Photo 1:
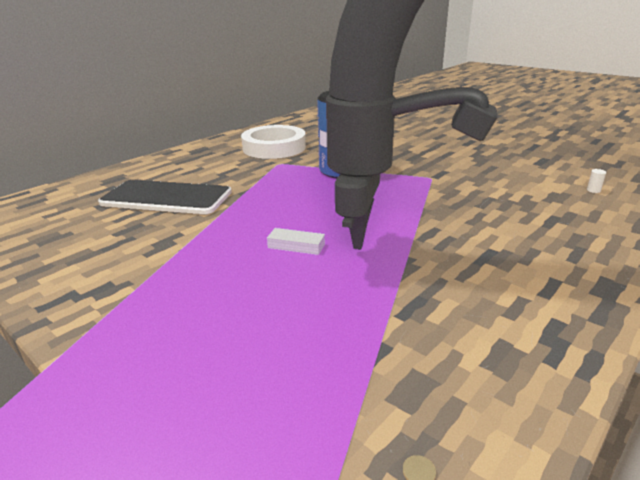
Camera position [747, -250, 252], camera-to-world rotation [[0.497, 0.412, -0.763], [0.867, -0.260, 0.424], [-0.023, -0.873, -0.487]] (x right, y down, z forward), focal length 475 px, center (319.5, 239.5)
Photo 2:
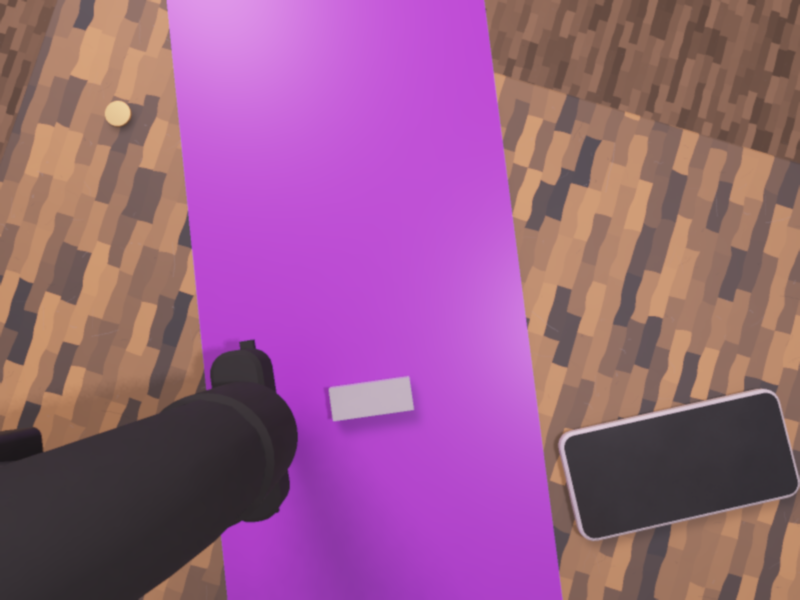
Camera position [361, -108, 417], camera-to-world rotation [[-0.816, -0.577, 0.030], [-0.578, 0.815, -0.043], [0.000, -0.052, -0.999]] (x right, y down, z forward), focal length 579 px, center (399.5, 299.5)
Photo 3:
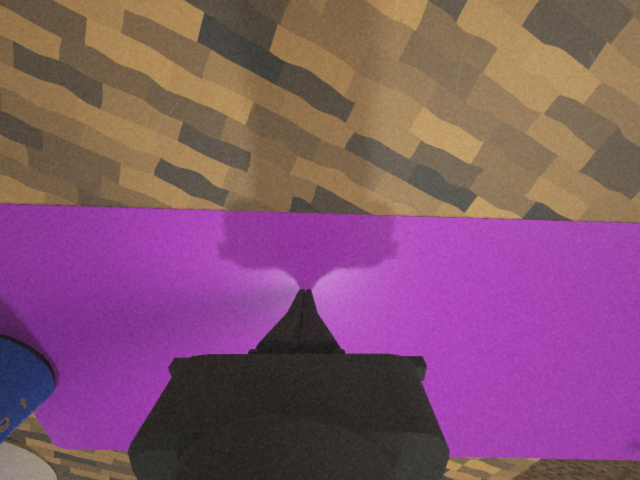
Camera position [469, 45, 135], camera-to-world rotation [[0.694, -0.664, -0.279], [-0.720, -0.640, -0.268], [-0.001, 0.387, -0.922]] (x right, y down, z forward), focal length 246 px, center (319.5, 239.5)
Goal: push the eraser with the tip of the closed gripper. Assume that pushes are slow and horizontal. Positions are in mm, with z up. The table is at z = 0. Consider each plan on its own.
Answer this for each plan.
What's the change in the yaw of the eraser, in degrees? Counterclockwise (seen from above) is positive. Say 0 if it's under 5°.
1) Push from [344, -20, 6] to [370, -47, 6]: -33
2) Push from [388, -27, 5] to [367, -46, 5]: 0
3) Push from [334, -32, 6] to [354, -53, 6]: -17
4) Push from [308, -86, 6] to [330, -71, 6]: 0
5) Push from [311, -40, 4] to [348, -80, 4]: 48
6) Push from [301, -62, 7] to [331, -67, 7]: 15
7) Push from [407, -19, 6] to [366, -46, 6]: 0
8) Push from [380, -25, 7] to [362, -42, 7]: 0
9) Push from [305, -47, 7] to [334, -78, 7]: 28
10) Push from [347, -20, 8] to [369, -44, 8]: -28
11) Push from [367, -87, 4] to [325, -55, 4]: -53
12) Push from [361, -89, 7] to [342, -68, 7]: -22
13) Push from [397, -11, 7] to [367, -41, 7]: 0
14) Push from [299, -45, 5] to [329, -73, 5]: 18
